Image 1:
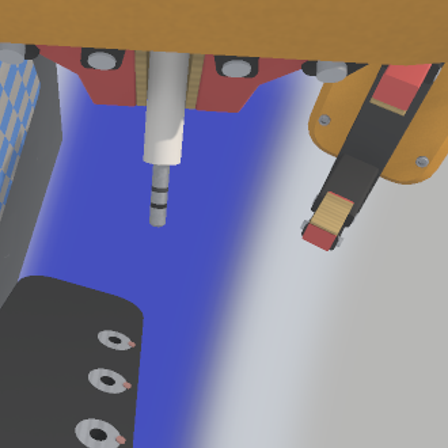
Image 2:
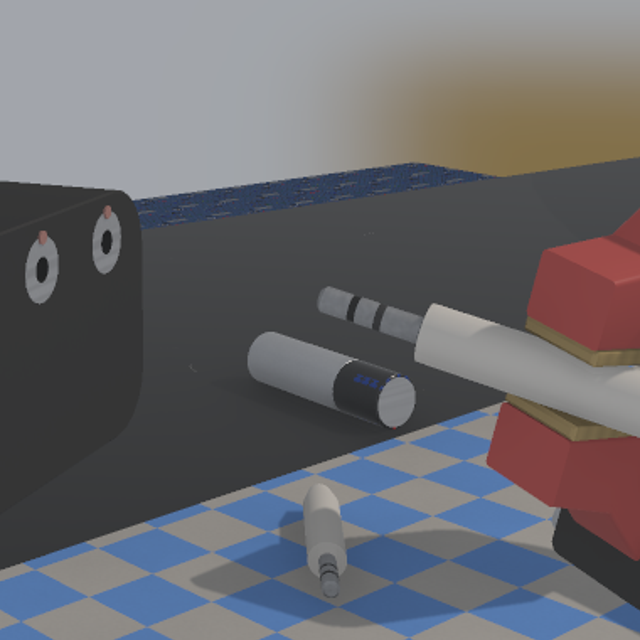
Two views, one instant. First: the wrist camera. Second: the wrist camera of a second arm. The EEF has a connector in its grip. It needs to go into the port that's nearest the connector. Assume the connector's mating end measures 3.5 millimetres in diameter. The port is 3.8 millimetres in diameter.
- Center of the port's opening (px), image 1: (107, 380)
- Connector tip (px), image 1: (157, 225)
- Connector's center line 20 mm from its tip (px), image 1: (163, 132)
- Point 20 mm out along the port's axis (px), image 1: (130, 308)
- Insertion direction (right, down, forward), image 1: [-0.27, 0.91, 0.32]
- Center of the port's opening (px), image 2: (42, 269)
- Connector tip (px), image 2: (320, 297)
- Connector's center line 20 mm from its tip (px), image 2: (471, 347)
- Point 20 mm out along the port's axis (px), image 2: (169, 283)
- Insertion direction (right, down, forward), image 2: [-0.86, -0.05, 0.51]
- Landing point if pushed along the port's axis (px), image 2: (46, 267)
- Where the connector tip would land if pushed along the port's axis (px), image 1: (107, 383)
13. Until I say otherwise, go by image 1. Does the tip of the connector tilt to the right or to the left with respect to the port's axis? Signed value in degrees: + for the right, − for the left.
13
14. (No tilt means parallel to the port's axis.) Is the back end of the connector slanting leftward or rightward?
It slants leftward.
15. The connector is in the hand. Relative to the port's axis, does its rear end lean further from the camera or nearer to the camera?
Nearer
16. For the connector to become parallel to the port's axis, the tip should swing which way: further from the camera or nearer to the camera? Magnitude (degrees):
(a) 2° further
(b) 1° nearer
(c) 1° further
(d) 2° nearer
d
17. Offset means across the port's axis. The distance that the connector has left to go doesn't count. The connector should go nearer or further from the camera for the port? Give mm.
Further, 1.2 mm.
